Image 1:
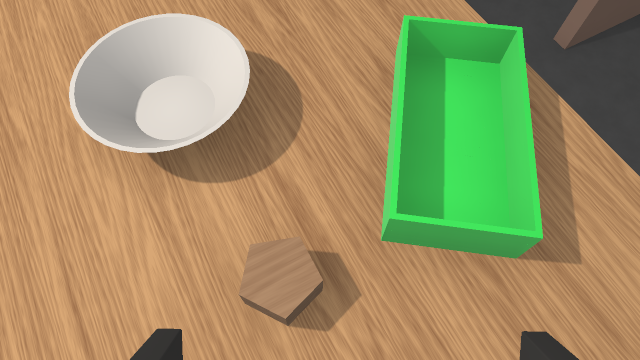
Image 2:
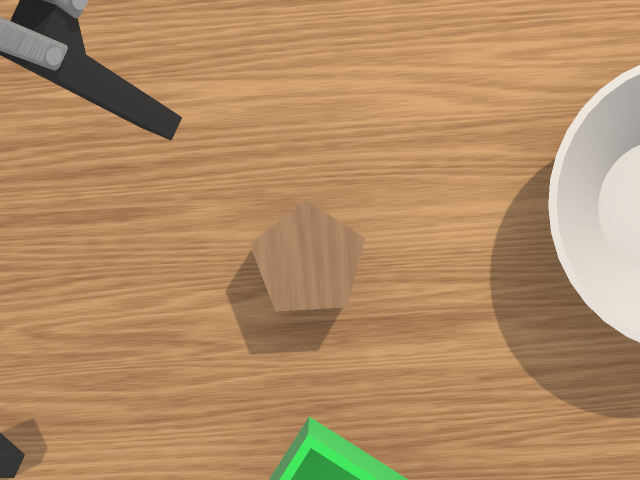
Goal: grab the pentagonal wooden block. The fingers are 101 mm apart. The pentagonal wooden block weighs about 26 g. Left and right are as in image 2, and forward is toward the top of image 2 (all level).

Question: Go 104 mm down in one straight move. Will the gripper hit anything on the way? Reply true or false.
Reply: false
